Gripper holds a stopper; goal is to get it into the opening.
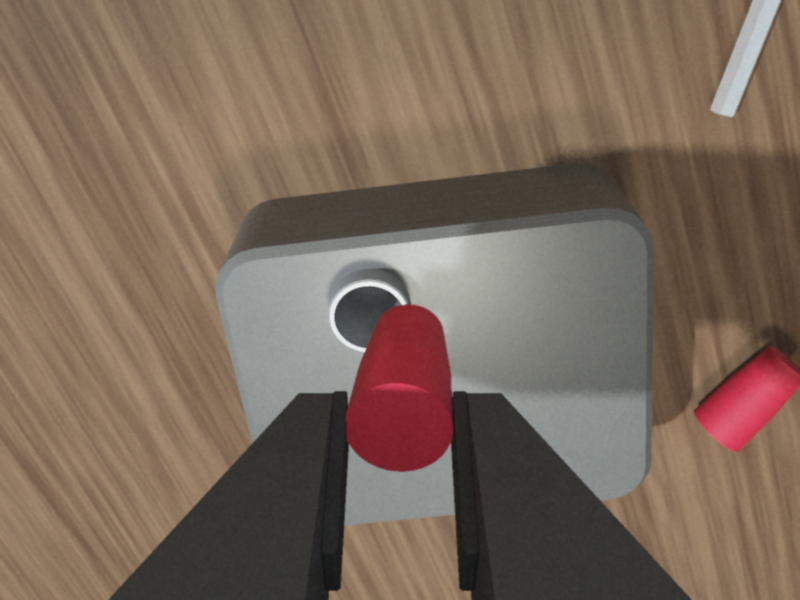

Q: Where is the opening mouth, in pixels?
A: (369, 317)
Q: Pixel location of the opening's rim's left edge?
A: (333, 316)
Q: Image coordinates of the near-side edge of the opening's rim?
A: (370, 285)
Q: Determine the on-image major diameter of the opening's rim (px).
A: 71 px
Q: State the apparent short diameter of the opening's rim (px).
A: 63 px
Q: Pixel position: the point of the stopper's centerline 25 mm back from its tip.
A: (398, 424)
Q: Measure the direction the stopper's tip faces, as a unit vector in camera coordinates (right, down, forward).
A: [0.07, -0.47, 0.88]
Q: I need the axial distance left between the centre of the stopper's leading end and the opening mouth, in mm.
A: 32.4 mm
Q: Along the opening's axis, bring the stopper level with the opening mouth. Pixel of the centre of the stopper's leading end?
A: (407, 256)
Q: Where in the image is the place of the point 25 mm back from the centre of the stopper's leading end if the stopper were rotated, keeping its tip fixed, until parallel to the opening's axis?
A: (411, 420)
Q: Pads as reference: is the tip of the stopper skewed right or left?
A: right
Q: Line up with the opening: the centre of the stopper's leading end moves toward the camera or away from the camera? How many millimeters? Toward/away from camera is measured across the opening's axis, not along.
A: away, 14.2 mm
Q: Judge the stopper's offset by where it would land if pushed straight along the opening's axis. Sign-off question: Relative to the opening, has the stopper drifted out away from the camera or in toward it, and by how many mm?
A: In toward the camera, 14.2 mm
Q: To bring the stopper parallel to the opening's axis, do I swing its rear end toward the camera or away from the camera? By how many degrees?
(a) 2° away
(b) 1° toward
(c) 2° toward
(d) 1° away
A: c
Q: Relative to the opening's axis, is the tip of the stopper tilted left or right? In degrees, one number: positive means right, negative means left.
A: 4
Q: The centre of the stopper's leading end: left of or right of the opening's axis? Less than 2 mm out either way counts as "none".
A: right
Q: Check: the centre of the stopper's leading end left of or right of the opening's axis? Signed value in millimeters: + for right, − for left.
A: 7.5
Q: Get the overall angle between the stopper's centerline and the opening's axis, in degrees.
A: 4°
